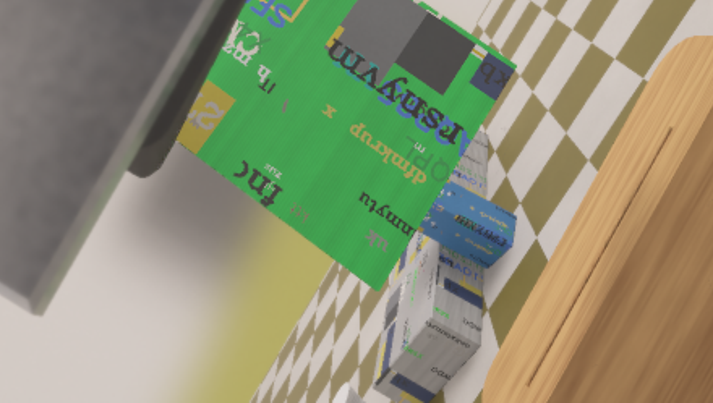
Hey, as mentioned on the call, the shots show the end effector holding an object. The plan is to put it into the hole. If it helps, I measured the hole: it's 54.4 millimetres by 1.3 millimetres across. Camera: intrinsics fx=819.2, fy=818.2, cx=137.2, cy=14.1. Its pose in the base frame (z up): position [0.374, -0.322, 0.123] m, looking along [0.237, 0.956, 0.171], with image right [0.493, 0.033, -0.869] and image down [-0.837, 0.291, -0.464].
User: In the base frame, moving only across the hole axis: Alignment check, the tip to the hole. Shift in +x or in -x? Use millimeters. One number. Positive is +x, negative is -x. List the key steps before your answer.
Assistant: Move down in the image ≈ 1.0 mm, along [-0.97, 0.25, 0.00]
Move away from the camera ≈ -1.2 mm, along [0.25, 0.97, 0.00]
x: 1.0 × -0.97 + -1.2 × 0.25 = -1.3 mm
Answer: -1.3

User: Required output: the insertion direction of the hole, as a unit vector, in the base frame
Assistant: [0.00, 0.00, -1.00]

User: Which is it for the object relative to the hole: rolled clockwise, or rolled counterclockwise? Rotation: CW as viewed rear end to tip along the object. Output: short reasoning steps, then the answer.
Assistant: Across its tip, its midline runs from (382, 285) to (513, 71)
Matched to the hole, that would run from (371, 279) to (532, 65)
So it's rolled about 21° counterclockwise
Answer: counterclockwise

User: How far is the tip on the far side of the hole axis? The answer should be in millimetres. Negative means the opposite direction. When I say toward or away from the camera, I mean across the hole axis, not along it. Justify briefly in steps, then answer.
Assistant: Tip at (451, 173), hole at (598, 258)
Gap along the axis ≈ 29.2 mm
Pushed straight in, it lands at (598, 251)
Its miss has a component of 2.9 px away from the camera
Scale that way ≈ 2.46 px/mm
Offset = 2.9 / 2.46 = 1.2 mm
Answer: 1.2

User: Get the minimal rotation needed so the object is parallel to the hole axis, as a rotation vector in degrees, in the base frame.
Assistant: [-2, -8, 0]

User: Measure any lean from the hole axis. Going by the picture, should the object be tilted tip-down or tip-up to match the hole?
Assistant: tip-up

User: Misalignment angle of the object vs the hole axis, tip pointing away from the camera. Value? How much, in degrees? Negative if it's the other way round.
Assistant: 0
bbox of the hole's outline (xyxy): [528, 132, 669, 382]
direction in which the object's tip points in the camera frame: [0.80, 0.58, -0.17]
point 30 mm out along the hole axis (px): (445, 176)
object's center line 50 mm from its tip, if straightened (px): (219, 50)
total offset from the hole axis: 1.5 mm
